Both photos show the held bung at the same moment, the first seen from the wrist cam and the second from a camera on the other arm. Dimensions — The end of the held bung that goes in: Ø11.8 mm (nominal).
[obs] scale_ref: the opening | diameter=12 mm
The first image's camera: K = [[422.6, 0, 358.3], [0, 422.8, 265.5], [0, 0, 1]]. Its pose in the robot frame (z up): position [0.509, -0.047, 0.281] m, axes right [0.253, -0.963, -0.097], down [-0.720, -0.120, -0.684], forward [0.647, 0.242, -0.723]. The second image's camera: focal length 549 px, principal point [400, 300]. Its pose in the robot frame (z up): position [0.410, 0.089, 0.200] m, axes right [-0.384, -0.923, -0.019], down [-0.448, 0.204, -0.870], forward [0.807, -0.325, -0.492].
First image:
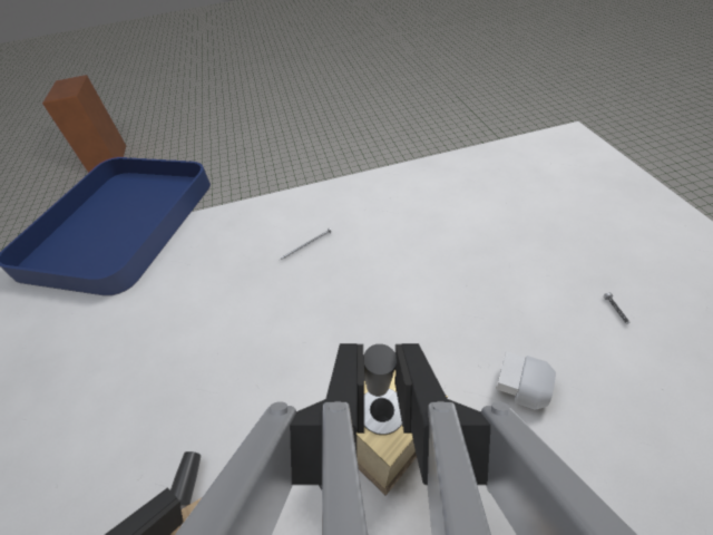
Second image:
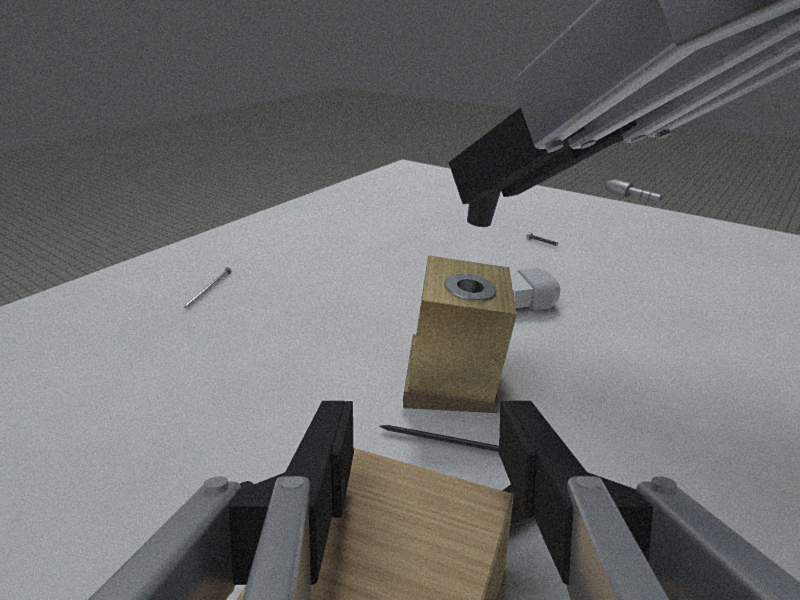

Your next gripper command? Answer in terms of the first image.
Move the held bung 3 mm to the right and 1 mm further from the camera. Then guide it straight in.
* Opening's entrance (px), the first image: [382, 409]
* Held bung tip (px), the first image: [377, 385]
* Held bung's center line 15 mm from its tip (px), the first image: [379, 370]
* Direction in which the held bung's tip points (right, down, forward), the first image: [0.00, 0.62, 0.79]
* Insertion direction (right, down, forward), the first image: [0.00, 0.62, 0.79]
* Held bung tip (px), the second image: [478, 222]
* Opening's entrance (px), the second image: [470, 285]
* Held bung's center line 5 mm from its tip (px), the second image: [481, 210]
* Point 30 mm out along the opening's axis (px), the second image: [483, 221]
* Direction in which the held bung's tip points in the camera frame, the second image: [-0.11, 0.86, 0.50]
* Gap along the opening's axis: 30 mm
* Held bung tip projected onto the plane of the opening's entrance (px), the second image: [465, 287]
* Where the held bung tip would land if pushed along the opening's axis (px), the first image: [375, 410]

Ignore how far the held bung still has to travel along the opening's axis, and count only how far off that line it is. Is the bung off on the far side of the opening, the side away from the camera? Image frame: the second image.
No

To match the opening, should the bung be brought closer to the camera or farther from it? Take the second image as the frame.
Farther
